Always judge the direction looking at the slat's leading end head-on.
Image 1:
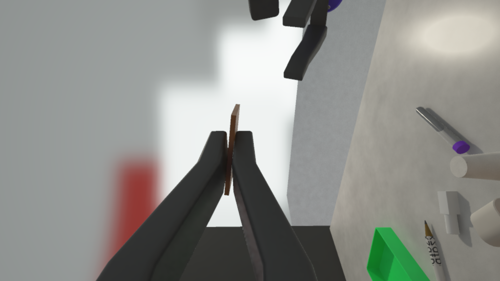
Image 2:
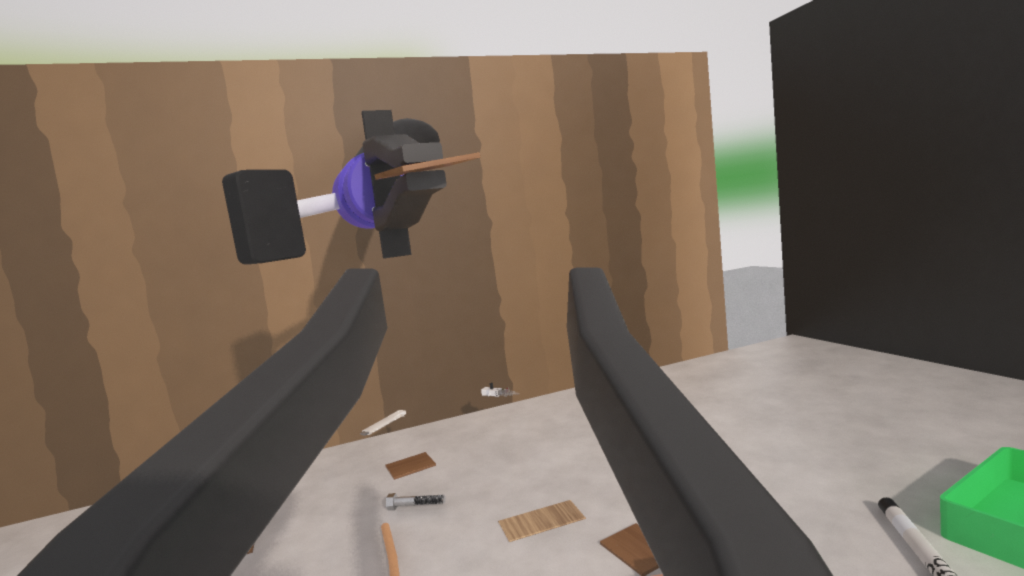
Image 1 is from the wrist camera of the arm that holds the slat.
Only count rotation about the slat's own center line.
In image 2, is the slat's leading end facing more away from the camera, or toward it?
toward

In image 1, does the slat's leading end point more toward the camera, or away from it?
away

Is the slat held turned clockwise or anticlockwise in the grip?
anticlockwise
